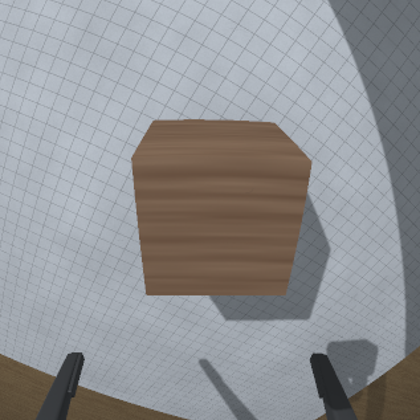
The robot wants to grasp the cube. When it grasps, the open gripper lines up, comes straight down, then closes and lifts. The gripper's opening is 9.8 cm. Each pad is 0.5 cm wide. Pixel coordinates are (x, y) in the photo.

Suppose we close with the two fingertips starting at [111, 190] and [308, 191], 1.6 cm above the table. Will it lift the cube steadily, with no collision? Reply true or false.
true
